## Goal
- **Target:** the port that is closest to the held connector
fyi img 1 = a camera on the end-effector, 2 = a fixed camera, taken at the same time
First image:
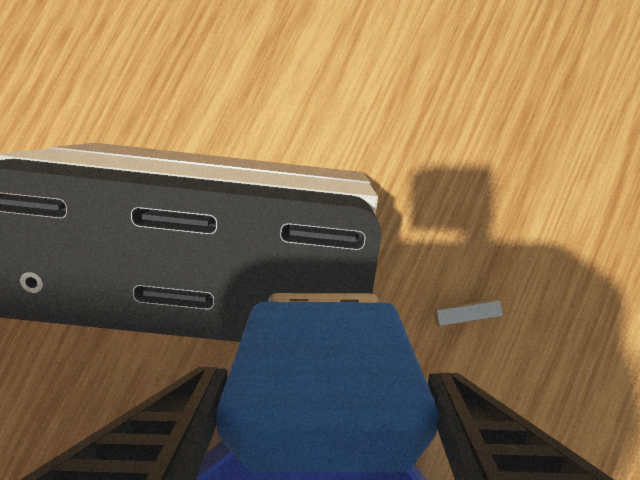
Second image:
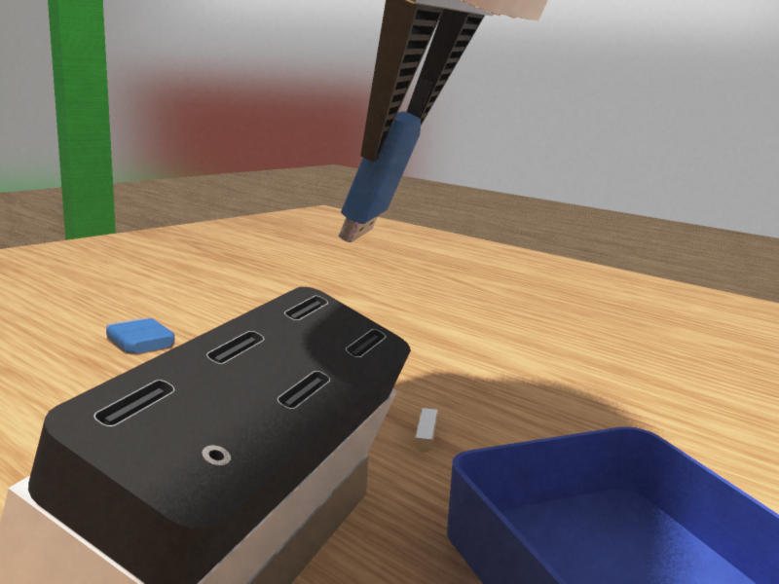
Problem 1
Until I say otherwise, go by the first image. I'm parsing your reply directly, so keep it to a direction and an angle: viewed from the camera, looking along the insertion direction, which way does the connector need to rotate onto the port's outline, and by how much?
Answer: clockwise 6°
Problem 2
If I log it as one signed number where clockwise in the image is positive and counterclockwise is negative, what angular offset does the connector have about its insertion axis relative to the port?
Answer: -6°
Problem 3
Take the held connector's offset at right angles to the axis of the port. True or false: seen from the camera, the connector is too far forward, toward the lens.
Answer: False
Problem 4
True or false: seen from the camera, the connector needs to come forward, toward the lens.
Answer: True
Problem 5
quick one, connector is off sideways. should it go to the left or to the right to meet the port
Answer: to the left
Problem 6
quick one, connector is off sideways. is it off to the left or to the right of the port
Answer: to the right
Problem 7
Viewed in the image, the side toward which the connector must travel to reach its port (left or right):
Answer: Left
